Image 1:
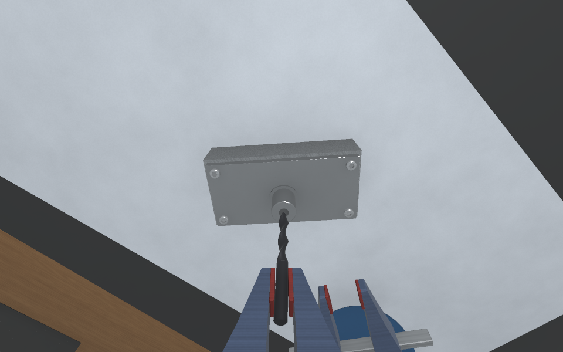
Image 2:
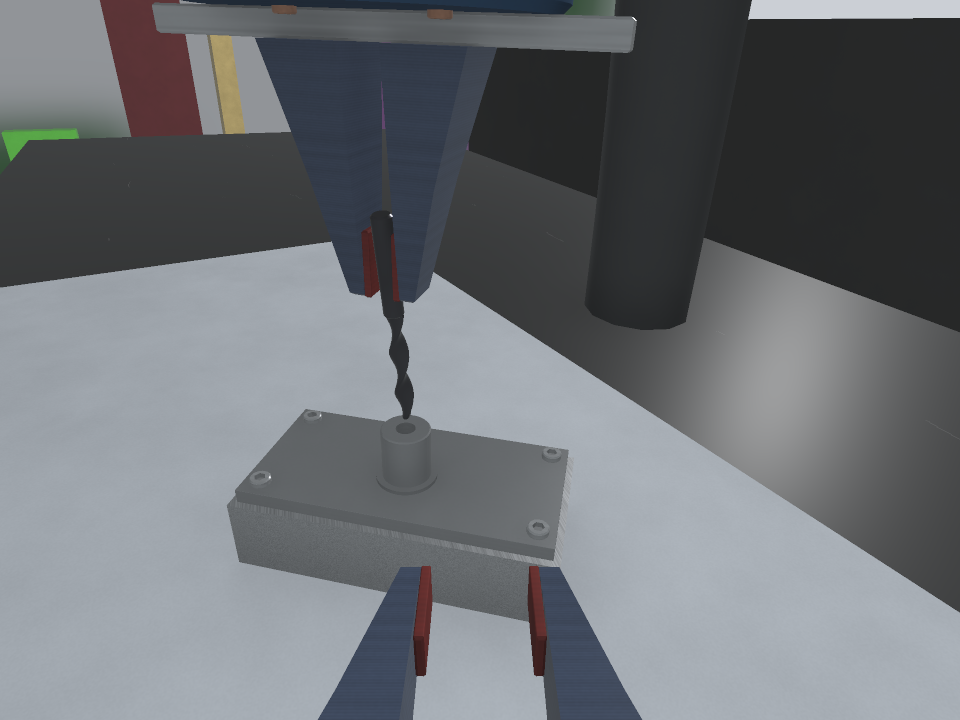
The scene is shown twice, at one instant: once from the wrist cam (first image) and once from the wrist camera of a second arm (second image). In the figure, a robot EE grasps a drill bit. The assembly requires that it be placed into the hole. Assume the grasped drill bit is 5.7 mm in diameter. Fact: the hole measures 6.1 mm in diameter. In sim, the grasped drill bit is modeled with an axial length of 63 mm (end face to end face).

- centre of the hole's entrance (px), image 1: (283, 212)
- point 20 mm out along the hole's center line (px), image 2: (403, 371)
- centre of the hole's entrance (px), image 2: (405, 428)
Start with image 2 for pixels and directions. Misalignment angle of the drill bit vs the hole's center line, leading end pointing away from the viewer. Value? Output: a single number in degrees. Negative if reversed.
6
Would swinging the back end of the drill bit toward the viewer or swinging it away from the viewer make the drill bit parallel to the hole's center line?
away
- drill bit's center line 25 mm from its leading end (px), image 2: (398, 345)
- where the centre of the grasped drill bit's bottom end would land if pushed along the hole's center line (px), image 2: (407, 426)
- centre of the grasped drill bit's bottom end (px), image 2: (406, 413)
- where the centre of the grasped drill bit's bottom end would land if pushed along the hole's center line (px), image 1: (283, 211)
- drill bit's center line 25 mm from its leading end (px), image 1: (282, 248)
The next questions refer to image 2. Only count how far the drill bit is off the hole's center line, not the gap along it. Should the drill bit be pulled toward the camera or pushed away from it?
pulled
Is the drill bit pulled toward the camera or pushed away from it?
pushed
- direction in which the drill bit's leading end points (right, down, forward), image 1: [0.03, -0.54, 0.84]
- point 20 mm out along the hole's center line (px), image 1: (284, 233)
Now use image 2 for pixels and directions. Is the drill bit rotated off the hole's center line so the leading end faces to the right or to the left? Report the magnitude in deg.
4° right
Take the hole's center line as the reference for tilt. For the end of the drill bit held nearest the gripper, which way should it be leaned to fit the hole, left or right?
right
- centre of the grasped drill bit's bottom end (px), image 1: (284, 215)
